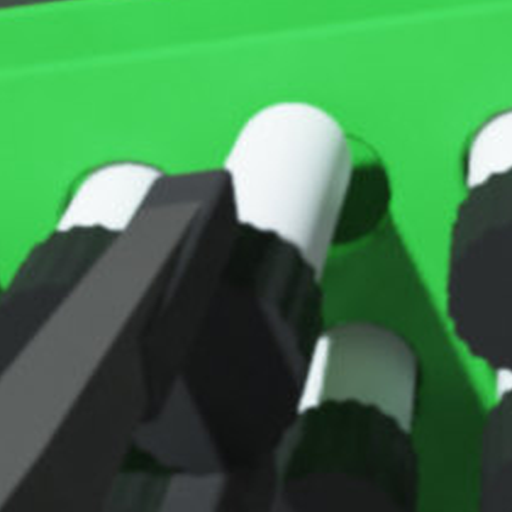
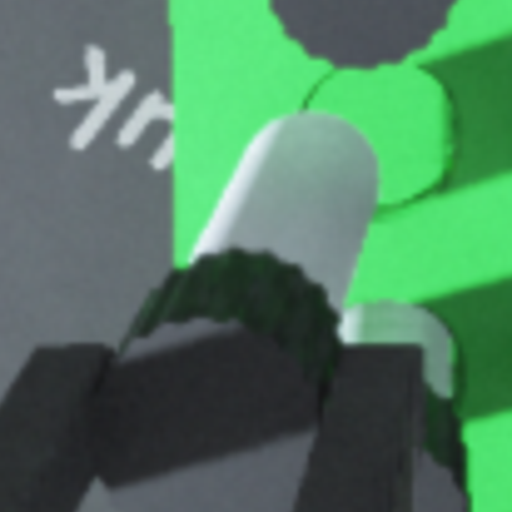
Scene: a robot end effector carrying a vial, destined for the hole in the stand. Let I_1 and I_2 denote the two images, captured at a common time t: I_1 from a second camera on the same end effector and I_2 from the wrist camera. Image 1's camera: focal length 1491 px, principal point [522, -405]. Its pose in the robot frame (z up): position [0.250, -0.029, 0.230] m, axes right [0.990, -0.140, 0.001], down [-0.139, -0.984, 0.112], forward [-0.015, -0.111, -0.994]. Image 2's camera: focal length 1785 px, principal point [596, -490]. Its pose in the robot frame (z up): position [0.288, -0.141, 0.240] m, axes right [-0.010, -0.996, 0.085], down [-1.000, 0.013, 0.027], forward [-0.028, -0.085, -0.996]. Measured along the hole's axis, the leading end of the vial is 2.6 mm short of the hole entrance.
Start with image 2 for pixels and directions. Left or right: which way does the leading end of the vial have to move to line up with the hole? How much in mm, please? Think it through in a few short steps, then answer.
Tip at [313, 176], hole at [379, 139]
Gap along the axis ≈ 2.6 mm
Pushed straight in, it lands at [314, 167]
Its miss has a component of 59.8 px left
Scale that way ≈ 8.46 px/mm
Offset = 59.8 / 8.46 = 7.1 mm
So: Right, 7.1 mm

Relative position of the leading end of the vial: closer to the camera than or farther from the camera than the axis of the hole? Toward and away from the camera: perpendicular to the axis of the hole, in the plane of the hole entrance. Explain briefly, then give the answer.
Image 2: tip at [313, 176], hole at [379, 139]
Image 1: tip at [294, 159], hole at [326, 197]
Let g be the gap along the axis, d the offset away from image 2's camera, and s the offset to the right in image 2
s ≈ -7.1 mm
In image 2 it looks 4.6 mm out along the axis: 0.36 g + 0.93 d + 0.04 s = 4.6
In image 1 it looks -3.9 mm out along the axis: 0.49 g + 0.21 d + 0.85 s = -3.9
Solving: g = 2.5 mm, d = 4.3 mm
So: Farther

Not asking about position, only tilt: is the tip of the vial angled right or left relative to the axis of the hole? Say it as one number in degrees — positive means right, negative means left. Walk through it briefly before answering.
Tip at [313, 176]
50 mm back along its center line: [220, 397]
If it were straight, that would be at [272, 399]
The difference has a component of 51.1 px left
At about 11.31 px/mm, that's 51.1 / 11.31 = 4.5 mm
Its tail end leans asin(4.5 / 50) = 5° that way, so its tip points right
So: 5
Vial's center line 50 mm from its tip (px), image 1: [219, 346]
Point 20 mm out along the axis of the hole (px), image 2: [372, 209]
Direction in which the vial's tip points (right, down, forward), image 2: [0.01, -0.02, 1.00]
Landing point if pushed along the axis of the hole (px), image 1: [296, 150]
